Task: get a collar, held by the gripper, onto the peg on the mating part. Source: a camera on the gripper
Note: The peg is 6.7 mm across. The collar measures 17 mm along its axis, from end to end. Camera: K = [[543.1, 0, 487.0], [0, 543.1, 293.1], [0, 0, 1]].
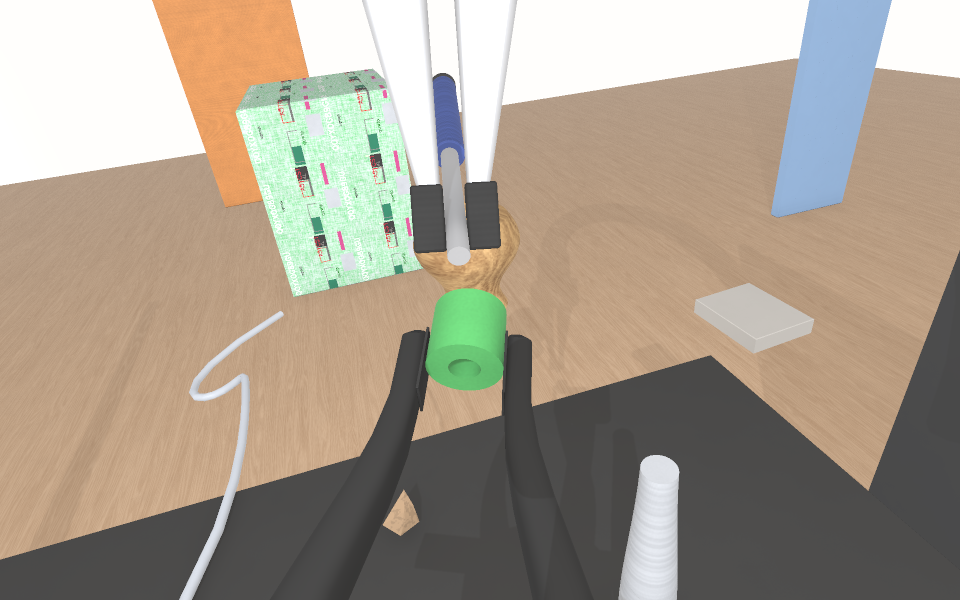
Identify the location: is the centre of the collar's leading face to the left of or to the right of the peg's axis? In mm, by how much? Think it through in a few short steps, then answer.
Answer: Leading end at (470, 312), peg at (458, 256)
Gap along the axis ≈ 24.6 mm
Pushed straight on, it lands at (464, 255)
Its miss has a component of 5.8 px to the right
Scale that way ≈ 3.49 px/mm
Offset = 5.8 / 3.49 = 1.7 mm
Final answer: right, 1.7 mm
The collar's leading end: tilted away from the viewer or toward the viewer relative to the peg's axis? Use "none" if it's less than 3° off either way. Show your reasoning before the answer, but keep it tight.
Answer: If it were straight, the collar would be seen about 42° from end-on
It's seen about 49° from end-on
Its rear end leans 49 - 42 = 7° away from the viewer, so its leading end points toward the viewer
Final answer: toward
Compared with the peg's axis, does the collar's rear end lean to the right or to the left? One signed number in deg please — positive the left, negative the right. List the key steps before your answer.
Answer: Leading end at (470, 312)
10 mm back along its center line: (467, 343)
If it were straight, that would be at (473, 340)
The difference has a component of 6.9 px to the left
At about 4.19 px/mm, that's 6.9 / 4.19 = 1.6 mm
Its rear end leans asin(1.6 / 10) = 9° that way, so its leading end points to the right
Final answer: 9
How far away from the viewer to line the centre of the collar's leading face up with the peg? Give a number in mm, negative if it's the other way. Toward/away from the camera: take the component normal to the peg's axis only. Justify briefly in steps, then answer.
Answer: Leading end at (470, 312), peg at (458, 256)
Gap along the axis ≈ 24.6 mm
Pushed straight on, it lands at (464, 255)
Its miss has a component of 0.4 px toward the viewer
Scale that way ≈ 2.83 px/mm
Offset = 0.4 / 2.83 = 0.1 mm
Final answer: 0.1
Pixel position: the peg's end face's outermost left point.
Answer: (447, 257)
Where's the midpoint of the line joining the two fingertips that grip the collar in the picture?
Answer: (467, 341)
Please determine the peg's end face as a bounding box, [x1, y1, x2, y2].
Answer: [447, 246, 470, 265]
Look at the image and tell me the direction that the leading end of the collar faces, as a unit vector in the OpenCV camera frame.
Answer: [0.06, -0.73, 0.68]
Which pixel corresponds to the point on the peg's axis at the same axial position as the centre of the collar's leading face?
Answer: (464, 313)
